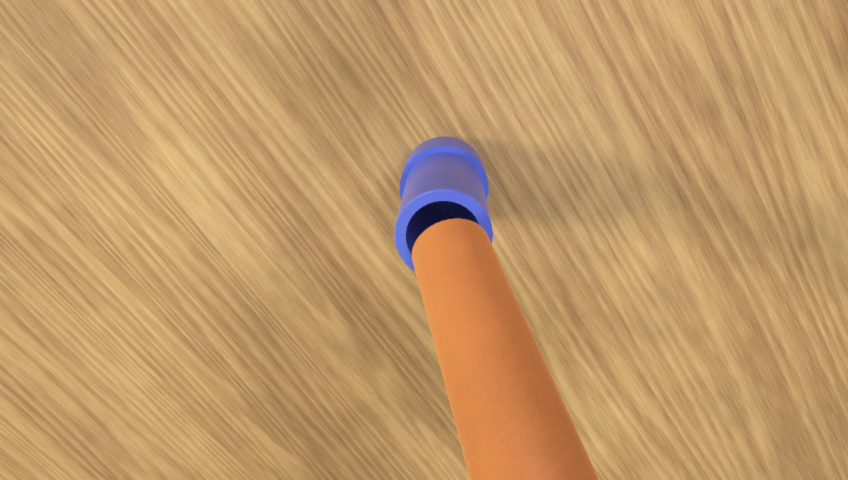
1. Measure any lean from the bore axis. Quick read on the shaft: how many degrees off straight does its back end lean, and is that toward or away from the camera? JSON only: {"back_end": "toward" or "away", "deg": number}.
{"back_end": "away", "deg": 16}
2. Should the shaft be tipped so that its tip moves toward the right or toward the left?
Its tip should move toward the right.
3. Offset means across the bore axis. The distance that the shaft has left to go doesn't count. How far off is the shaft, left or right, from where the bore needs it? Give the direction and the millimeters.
1.6 mm right
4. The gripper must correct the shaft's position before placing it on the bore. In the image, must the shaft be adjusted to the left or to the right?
To the left
